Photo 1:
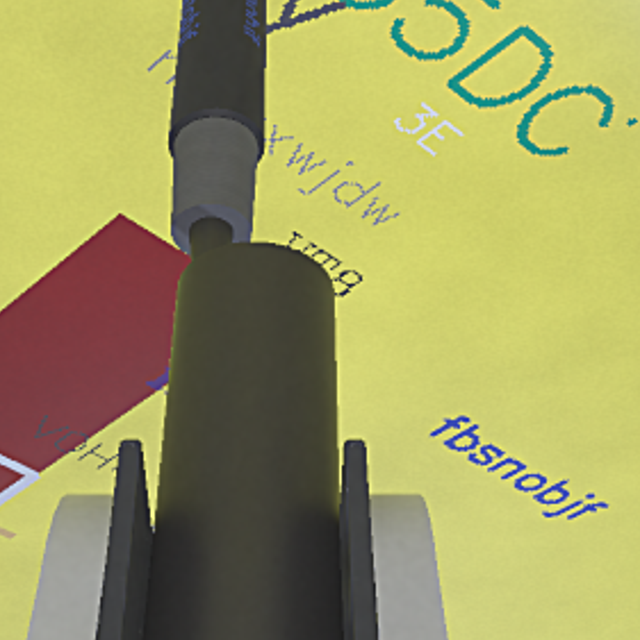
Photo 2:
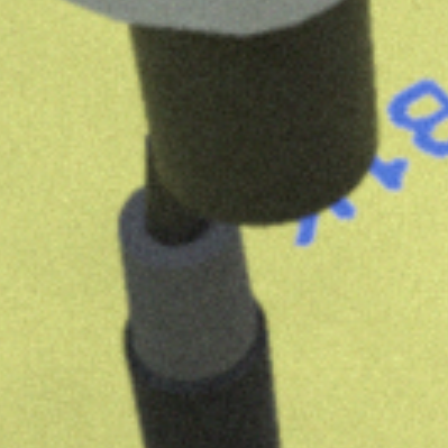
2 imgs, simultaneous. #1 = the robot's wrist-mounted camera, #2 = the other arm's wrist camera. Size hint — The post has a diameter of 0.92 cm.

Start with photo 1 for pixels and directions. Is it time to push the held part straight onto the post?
No. Shift the held part 0.44 cm left and 0.85 cm farther from the camera. Then slide it straight on.
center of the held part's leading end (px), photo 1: [255, 291]
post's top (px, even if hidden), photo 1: [207, 296]
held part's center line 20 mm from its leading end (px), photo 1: [248, 497]
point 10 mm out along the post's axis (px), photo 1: [202, 381]
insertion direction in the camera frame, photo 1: [0.00, -0.64, 0.77]
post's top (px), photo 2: [165, 139]
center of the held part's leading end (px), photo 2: [267, 142]
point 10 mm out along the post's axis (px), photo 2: [148, 34]
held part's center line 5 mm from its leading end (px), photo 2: [259, 86]
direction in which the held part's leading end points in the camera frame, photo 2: [0.00, 0.69, 0.72]
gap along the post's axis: 0.66 cm
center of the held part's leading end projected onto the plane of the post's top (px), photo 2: [273, 210]
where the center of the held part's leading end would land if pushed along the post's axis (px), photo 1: [256, 236]
